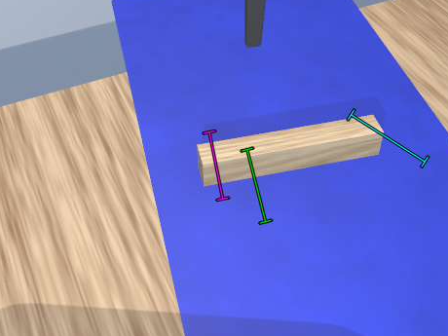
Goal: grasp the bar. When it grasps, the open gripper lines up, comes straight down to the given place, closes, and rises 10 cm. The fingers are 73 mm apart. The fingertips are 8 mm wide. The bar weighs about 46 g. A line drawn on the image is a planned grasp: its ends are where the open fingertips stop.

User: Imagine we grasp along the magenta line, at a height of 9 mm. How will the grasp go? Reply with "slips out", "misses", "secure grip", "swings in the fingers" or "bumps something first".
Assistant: secure grip
